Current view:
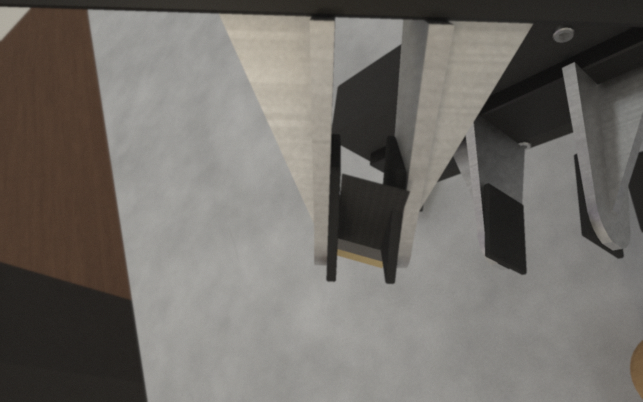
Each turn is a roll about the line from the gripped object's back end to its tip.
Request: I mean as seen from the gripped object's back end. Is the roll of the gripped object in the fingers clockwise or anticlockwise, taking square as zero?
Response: clockwise
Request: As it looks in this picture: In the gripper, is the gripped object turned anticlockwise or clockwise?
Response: clockwise
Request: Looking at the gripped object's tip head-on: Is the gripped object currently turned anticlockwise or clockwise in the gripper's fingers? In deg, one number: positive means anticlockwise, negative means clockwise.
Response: 14
